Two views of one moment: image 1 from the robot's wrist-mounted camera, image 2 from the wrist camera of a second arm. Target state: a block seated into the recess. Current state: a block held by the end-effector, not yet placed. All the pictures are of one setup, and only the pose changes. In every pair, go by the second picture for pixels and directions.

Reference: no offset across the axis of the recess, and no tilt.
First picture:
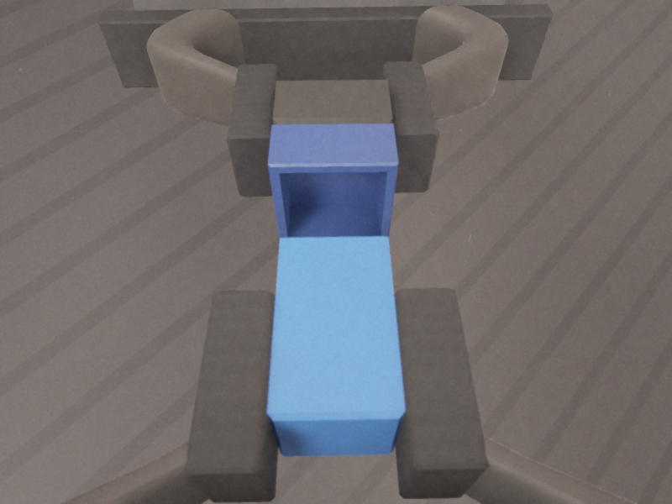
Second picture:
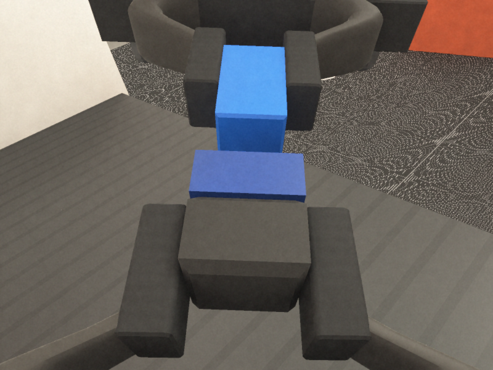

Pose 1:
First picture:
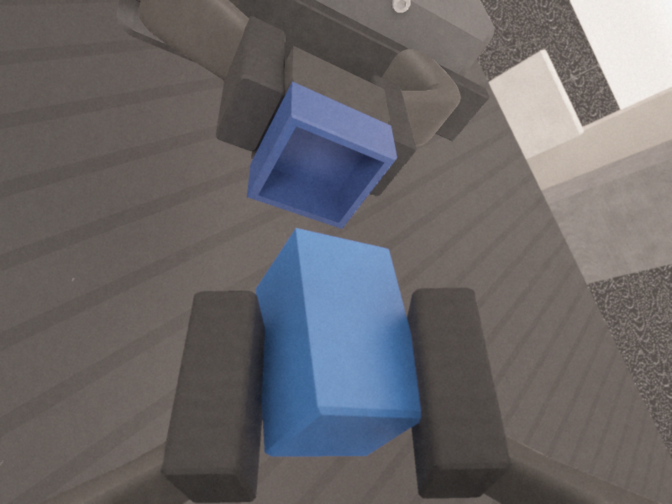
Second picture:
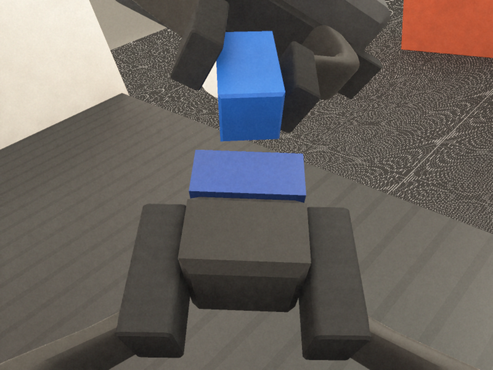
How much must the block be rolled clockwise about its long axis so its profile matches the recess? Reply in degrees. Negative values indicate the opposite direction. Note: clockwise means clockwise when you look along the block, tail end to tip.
0.4

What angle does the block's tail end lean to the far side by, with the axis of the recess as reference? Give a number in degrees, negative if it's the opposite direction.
-0.1

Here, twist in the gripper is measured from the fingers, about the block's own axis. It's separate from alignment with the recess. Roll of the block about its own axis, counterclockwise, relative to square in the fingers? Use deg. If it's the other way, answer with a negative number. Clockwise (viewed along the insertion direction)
-28.2

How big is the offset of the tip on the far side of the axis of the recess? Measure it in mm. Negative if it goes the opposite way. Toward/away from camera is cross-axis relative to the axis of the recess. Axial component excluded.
0.8
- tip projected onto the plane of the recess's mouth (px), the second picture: (248, 184)
